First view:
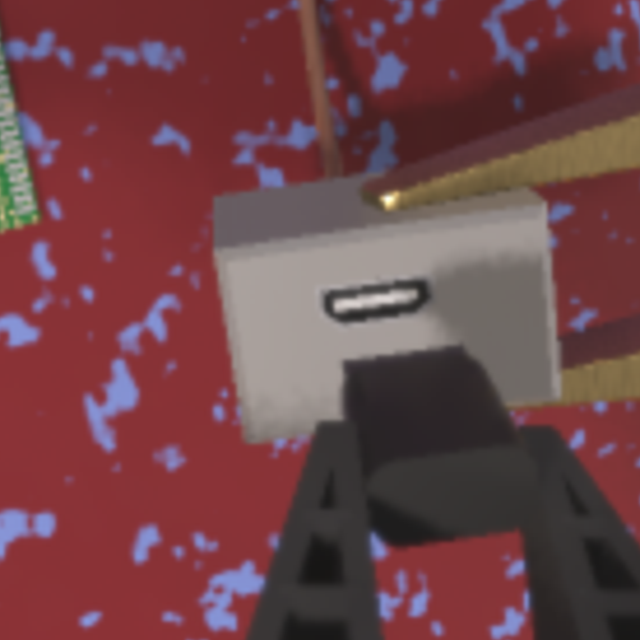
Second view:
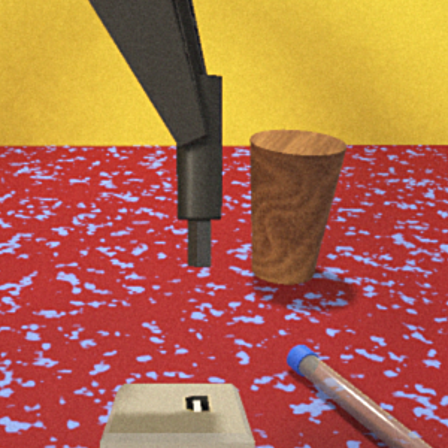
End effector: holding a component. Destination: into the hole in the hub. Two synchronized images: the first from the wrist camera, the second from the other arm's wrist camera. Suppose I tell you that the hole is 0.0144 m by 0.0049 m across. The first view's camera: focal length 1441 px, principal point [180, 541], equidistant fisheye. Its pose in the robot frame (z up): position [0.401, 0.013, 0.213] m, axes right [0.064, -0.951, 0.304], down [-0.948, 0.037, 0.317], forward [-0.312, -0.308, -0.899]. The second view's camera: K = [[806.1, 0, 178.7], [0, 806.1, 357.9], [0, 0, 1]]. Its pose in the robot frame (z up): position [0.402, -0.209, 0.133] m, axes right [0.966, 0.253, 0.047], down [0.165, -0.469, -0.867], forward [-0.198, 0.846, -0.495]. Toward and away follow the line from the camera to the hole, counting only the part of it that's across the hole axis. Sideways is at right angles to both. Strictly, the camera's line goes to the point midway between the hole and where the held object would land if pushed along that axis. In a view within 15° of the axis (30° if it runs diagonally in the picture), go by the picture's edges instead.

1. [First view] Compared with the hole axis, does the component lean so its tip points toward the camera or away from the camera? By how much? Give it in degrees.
toward, 0.1 degrees

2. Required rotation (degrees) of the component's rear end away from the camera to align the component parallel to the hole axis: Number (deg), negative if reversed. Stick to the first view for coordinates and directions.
-0.1

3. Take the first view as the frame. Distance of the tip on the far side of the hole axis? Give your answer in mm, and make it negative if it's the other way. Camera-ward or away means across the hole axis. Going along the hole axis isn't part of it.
0

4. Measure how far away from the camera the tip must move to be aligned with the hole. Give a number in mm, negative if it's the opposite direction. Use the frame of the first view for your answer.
0

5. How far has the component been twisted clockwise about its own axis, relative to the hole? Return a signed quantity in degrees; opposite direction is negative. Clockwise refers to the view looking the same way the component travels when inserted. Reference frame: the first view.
0.0
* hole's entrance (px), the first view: [376, 301]
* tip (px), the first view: [404, 370]
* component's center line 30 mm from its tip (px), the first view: [444, 474]
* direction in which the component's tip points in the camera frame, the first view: [0.01, -0.43, 0.90]
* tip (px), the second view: [198, 264]
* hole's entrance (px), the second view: [197, 403]
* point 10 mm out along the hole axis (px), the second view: [197, 355]
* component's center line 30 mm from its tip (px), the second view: [199, 110]
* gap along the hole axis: 29 mm
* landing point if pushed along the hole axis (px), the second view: [198, 403]
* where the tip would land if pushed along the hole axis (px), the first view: [376, 300]
